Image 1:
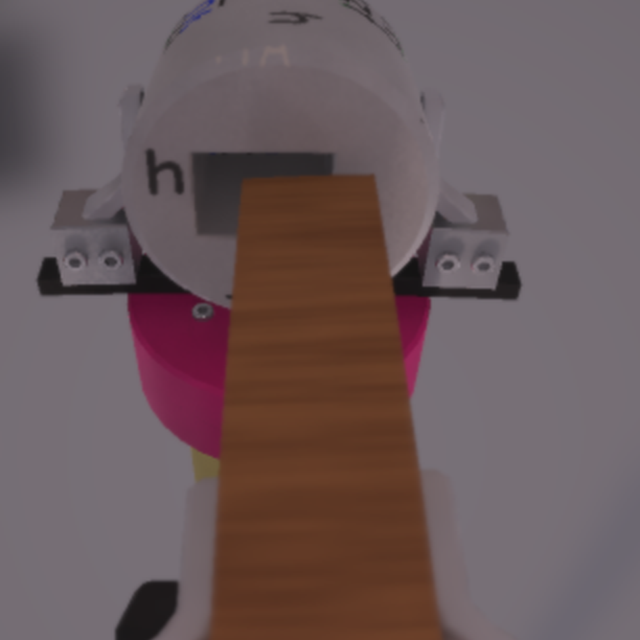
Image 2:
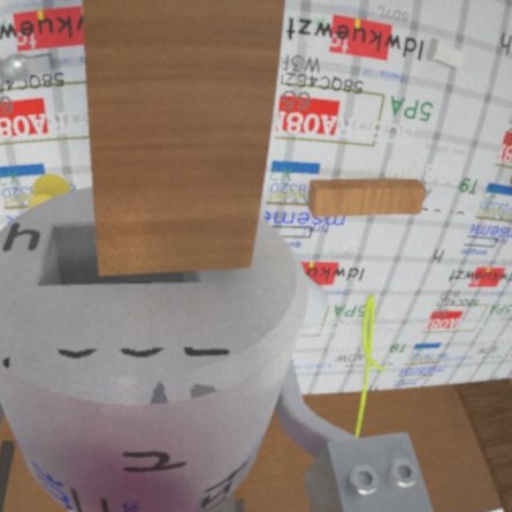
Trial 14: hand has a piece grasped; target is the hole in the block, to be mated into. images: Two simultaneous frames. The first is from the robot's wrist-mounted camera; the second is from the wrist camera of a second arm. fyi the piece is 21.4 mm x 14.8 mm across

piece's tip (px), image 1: (309, 213)
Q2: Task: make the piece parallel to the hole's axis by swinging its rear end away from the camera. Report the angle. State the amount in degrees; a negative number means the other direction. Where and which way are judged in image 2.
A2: 0
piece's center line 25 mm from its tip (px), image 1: (313, 306)
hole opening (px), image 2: (117, 249)
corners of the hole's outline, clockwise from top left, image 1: (191, 154), (334, 155), (329, 237), (196, 236)
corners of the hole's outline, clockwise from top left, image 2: (52, 224), (186, 221), (197, 280), (36, 283)
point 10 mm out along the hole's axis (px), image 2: (115, 192)
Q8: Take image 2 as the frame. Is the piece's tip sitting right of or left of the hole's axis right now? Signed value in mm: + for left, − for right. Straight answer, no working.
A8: -8
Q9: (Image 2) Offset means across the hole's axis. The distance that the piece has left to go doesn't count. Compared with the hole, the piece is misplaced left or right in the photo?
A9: Right
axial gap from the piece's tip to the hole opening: 2 mm
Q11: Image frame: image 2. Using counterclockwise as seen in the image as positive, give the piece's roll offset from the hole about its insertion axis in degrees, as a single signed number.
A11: 4
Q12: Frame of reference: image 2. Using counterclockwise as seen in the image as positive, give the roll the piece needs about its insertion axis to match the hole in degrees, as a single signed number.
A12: -4
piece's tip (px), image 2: (169, 242)
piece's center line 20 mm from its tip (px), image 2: (173, 114)
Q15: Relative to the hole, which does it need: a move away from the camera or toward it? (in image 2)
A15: away
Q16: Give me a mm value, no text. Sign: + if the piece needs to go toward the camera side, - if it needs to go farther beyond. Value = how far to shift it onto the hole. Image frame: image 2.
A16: -2
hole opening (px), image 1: (262, 196)
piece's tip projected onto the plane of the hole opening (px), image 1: (309, 206)
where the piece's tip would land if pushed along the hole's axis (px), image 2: (169, 255)
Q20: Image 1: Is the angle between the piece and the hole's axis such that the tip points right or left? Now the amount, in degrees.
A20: 0°
